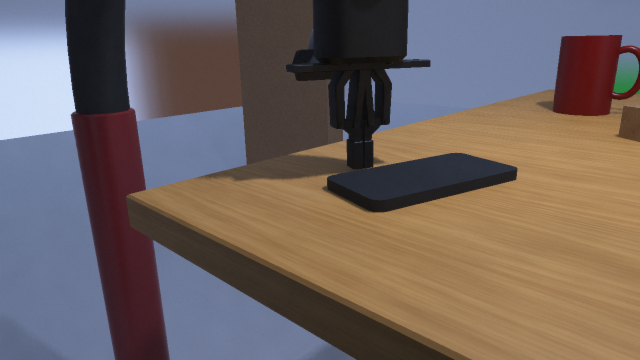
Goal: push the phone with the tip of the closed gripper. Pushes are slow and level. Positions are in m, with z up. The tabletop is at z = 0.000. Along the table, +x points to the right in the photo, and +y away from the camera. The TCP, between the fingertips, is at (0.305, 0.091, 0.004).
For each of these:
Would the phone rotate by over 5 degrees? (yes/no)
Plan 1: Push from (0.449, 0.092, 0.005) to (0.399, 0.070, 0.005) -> no
